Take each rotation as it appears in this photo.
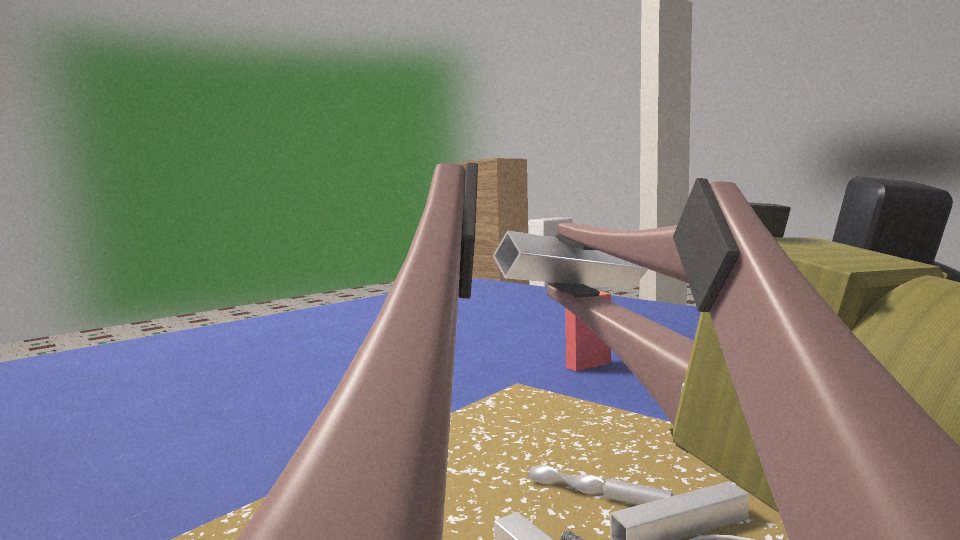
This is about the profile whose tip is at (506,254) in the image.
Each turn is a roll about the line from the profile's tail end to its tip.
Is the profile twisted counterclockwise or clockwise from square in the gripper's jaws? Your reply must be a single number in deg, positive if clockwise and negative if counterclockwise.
26

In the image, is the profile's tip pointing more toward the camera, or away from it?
toward

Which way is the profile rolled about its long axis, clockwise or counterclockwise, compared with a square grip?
clockwise
